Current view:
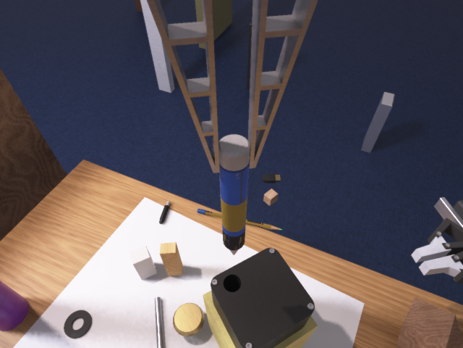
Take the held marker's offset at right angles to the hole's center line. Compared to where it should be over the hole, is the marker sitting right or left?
right

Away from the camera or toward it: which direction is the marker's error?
Toward the camera.

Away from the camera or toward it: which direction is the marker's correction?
Away from the camera.

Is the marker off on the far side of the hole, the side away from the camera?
No
